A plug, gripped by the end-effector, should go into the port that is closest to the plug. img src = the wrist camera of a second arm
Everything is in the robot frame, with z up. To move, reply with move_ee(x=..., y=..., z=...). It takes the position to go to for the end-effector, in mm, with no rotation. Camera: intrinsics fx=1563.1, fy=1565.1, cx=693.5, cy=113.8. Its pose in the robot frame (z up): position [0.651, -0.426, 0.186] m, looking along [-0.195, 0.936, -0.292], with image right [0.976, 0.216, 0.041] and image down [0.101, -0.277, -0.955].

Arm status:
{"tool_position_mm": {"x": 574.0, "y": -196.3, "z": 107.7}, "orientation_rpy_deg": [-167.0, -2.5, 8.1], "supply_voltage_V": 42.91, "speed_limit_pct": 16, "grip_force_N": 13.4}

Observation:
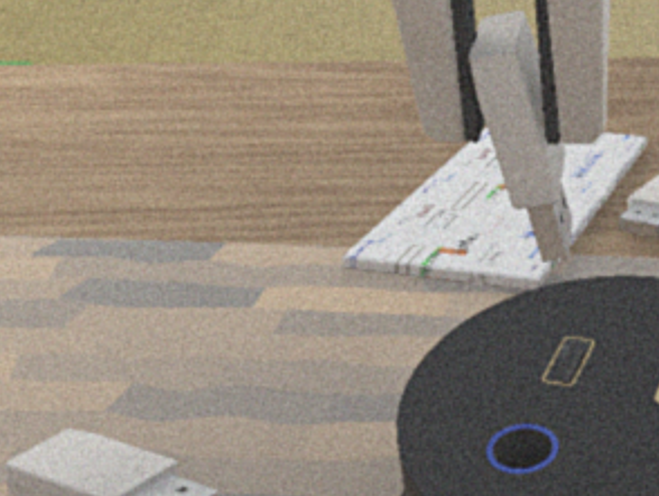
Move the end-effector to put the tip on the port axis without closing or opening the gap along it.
move_ee(x=572.2, y=-190.5, z=109.1)

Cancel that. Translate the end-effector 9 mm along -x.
move_ee(x=565.0, y=-196.3, z=107.7)
